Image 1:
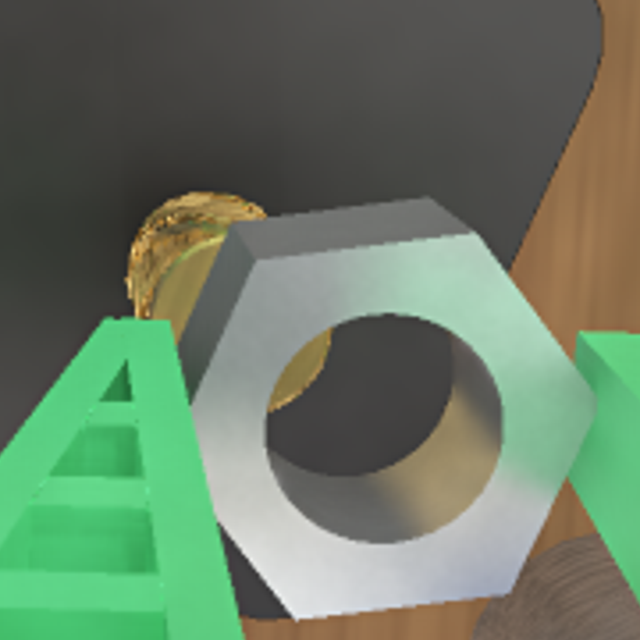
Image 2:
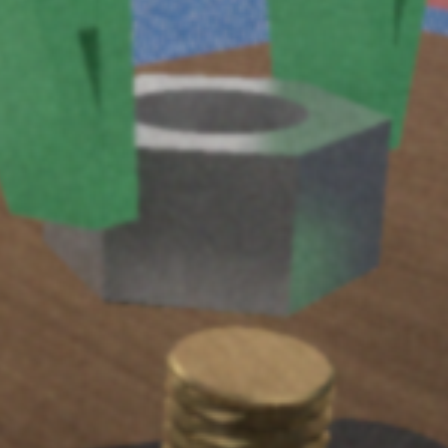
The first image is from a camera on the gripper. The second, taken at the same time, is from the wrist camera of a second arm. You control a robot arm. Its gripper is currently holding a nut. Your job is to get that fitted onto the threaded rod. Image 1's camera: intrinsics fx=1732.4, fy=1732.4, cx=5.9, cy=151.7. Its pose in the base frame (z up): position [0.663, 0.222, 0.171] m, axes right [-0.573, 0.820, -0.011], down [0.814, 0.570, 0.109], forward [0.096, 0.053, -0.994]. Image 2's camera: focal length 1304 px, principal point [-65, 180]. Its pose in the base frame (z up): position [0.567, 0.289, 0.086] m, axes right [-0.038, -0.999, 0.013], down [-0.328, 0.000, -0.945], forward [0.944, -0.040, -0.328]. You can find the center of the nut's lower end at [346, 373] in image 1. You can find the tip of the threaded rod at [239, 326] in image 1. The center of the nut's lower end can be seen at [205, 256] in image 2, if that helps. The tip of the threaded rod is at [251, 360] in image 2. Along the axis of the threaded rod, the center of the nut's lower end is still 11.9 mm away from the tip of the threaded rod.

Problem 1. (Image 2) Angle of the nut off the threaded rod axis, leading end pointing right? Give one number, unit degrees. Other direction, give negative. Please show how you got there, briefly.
Leading end at [205, 256]
10 mm back along its center line: [210, 149]
If it were straight, that would be at [214, 150]
The difference has a component of 4.6 px left
At about 11.67 px/mm, that's 4.6 / 11.67 = 0.4 mm
Its rear end leans asin(0.4 / 10) = 2° that way, so its leading end points right
Answer: 2
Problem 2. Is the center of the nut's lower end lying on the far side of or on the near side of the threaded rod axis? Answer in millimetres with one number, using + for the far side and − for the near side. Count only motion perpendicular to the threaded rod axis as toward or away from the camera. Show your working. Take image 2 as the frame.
Image 2: leading end at [205, 256], threaded rod at [251, 360]
Image 1: leading end at [346, 373], threaded rod at [239, 326]
Let g be the gap along the axis, d the offset away from image 2's camera, and s the offset to the right in image 2
s ≈ -5.0 mm
In image 2 it looks 8.7 mm out along the axis: 0.9 g + 0.44 d + 0.01 s = 8.7
In image 1 it looks 5.1 mm across the axis (right is positive): -0.99 d - 0.14 s = 5.1
Solving: g = 11.9 mm, d = -4.4 mm
Answer: -4.4
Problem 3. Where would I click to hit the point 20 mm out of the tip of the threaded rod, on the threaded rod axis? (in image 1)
[274, 385]
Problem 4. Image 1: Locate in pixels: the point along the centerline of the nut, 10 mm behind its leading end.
[373, 413]
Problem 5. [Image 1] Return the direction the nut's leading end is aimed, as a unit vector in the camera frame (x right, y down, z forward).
[0.00, -0.15, 0.99]
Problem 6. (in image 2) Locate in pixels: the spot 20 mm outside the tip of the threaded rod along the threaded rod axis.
[272, 161]
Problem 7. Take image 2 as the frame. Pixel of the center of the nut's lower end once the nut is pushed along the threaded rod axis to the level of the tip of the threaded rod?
[195, 375]
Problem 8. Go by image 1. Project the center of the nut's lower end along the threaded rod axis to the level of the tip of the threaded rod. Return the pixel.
[319, 339]
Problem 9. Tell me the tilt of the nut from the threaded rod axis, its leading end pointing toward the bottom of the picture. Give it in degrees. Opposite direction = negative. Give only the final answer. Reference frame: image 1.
-3
